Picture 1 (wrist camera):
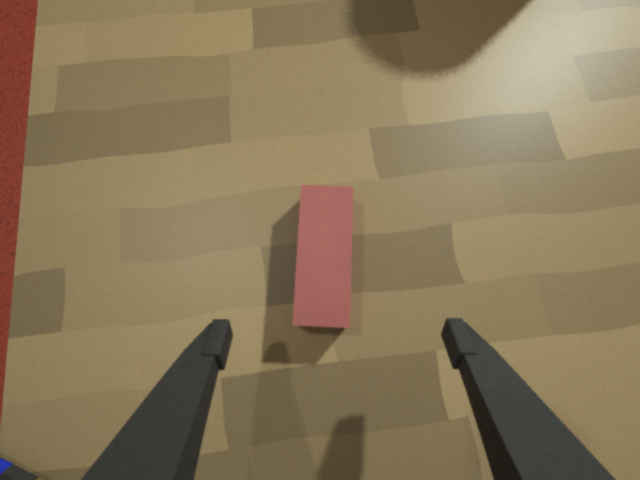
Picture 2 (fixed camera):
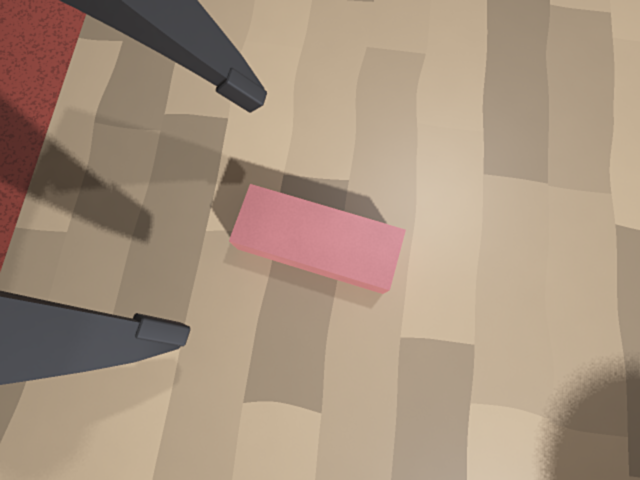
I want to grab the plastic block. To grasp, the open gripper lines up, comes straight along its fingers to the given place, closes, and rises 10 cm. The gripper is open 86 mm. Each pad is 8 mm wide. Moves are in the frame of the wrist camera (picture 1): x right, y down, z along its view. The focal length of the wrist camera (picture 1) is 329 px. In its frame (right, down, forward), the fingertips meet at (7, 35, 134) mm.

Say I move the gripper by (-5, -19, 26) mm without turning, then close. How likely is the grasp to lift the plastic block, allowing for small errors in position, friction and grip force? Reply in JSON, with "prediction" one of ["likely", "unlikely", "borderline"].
{"prediction": "borderline"}

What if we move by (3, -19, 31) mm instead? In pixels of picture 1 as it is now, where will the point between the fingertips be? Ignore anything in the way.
(339, 272)

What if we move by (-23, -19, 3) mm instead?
(281, 279)

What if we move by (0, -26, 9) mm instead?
(336, 261)

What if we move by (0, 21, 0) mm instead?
(337, 378)

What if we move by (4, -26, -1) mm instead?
(347, 262)
